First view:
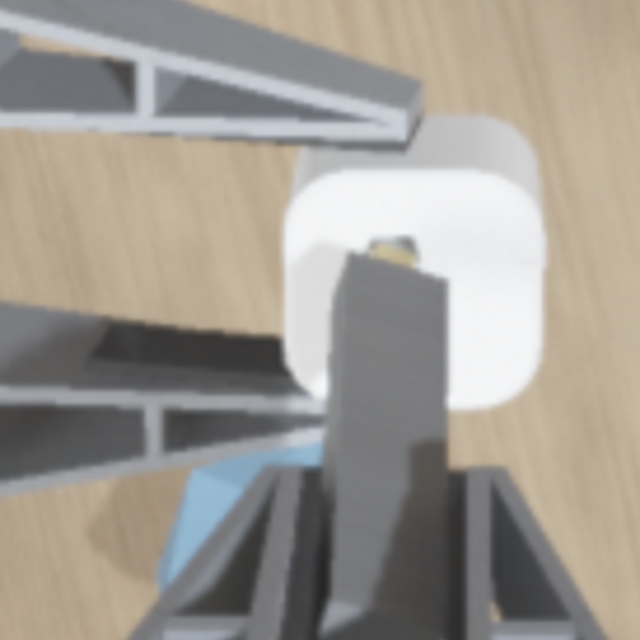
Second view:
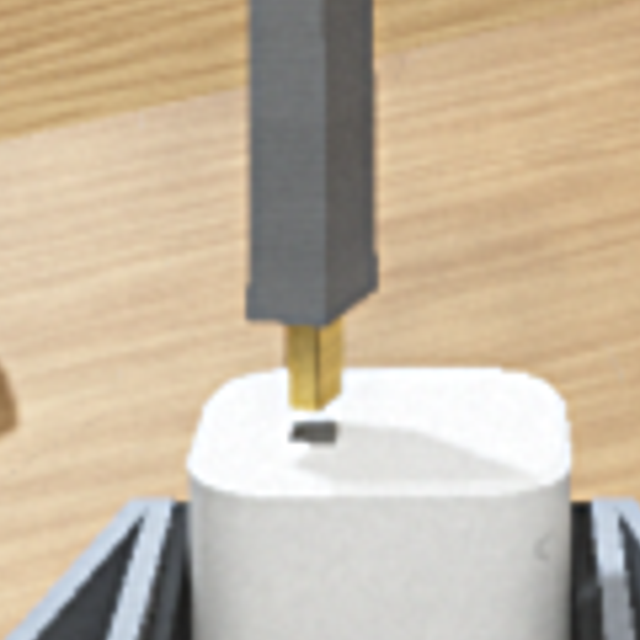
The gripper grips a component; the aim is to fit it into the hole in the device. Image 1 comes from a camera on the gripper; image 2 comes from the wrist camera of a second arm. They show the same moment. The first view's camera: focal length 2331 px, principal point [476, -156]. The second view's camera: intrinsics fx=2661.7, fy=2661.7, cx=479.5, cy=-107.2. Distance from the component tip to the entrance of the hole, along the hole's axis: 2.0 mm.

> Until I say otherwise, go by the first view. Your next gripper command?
Roll the component 17.3 degrees counterclockwise, as seen from its rear end. Then slide it straight in.

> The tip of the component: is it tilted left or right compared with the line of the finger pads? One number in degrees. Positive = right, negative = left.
-1.2
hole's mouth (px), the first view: [392, 251]
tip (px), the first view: [392, 259]
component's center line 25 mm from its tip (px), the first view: [387, 384]
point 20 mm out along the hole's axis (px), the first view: [386, 346]
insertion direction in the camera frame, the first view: [-0.01, -0.25, 0.97]
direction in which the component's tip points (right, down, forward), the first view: [-0.02, -0.25, 0.97]
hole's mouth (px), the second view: [313, 431]
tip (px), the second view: [314, 402]
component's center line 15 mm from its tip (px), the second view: [313, 177]
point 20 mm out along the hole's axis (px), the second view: [312, 132]
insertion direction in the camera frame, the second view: [0.00, 0.99, 0.12]
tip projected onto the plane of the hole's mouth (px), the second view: [314, 431]
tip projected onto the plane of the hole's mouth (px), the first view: [392, 251]
